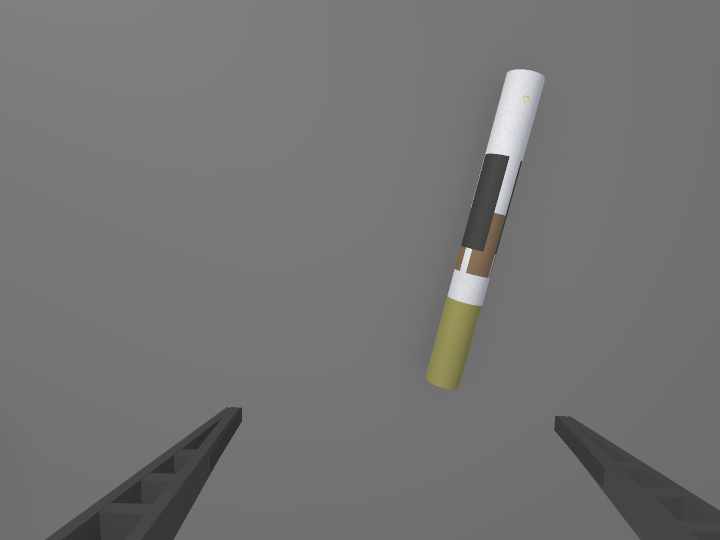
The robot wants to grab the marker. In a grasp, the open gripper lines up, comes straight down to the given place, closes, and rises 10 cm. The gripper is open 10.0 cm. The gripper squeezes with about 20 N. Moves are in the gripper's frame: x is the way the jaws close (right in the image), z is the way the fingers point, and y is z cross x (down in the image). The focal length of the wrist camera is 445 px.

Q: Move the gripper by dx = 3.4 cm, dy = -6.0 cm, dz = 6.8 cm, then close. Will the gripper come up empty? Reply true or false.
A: false

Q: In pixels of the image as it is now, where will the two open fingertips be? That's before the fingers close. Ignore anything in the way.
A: [357, 224] and [579, 228]

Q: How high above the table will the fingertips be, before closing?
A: 0.6 cm

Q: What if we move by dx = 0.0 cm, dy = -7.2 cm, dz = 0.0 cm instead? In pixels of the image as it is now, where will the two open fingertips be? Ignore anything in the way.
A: [238, 188] and [572, 194]

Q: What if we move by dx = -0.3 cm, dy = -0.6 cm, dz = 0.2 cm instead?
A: [235, 393] and [544, 402]

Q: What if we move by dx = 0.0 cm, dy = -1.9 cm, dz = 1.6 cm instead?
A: [254, 341] and [539, 348]

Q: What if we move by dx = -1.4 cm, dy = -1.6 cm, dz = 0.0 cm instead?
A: [198, 364] and [514, 372]
